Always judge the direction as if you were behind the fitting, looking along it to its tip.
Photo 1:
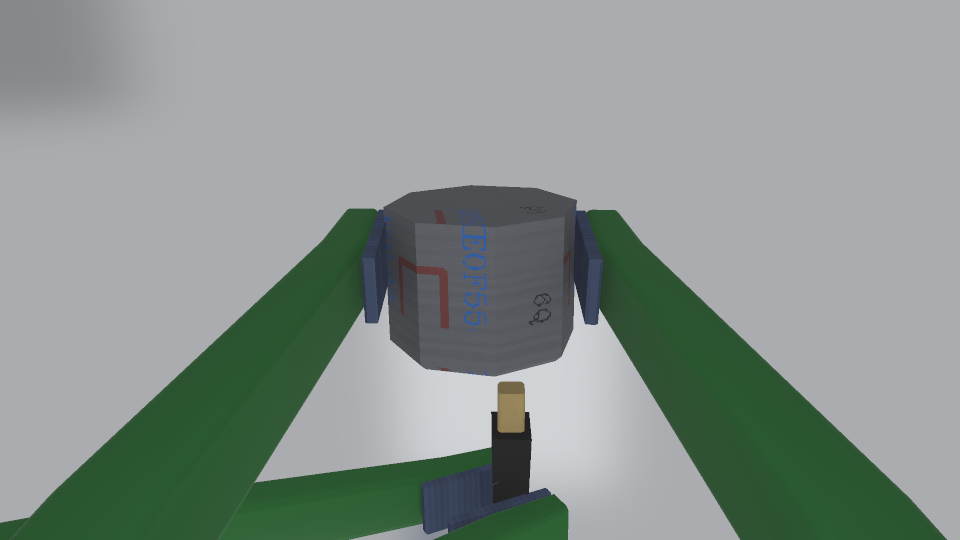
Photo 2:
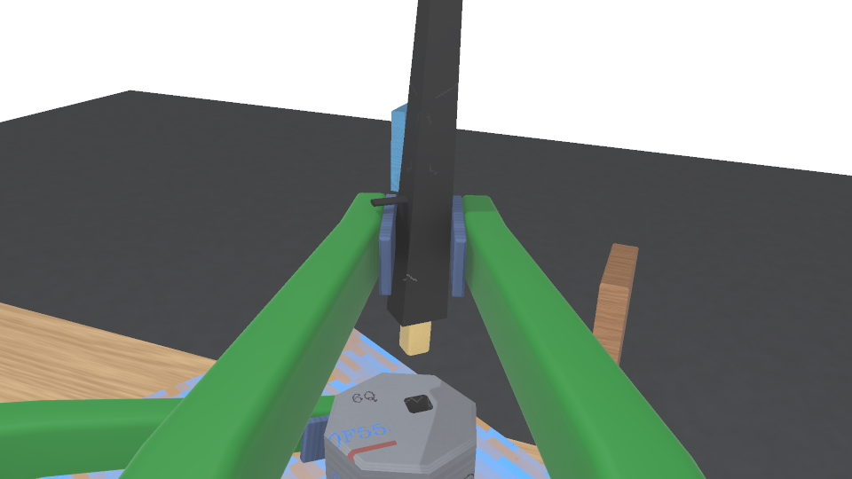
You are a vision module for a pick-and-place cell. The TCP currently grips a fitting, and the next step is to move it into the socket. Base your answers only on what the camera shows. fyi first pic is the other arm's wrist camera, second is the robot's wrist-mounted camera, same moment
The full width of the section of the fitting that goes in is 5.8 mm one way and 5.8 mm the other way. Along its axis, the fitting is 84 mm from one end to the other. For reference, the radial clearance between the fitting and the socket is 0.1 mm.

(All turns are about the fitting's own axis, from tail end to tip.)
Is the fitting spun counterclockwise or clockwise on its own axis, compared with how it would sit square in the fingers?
counterclockwise
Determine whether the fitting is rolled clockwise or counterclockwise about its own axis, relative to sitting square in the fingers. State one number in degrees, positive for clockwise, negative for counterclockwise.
-27
